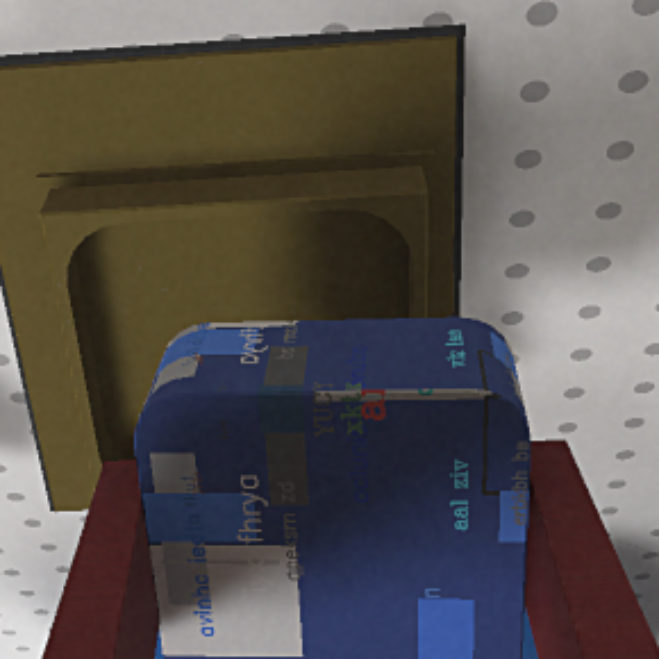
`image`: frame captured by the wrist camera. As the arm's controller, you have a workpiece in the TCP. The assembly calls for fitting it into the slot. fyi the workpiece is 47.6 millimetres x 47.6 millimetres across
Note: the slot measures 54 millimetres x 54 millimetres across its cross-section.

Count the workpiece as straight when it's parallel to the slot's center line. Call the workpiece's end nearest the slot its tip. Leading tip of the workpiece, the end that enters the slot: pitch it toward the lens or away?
Toward the lens

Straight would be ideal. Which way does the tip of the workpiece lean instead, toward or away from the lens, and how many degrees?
Away from the lens, 5°
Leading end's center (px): [339, 470]
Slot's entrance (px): [247, 366]
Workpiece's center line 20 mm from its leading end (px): [334, 556]
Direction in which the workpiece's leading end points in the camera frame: [0.09, -0.44, 0.89]
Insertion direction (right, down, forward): [0.02, -0.52, 0.85]
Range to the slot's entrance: 18.4 cm

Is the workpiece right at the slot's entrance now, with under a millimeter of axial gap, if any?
No
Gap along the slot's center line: 27.3 mm
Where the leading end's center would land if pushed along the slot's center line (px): [333, 366]
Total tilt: 7°
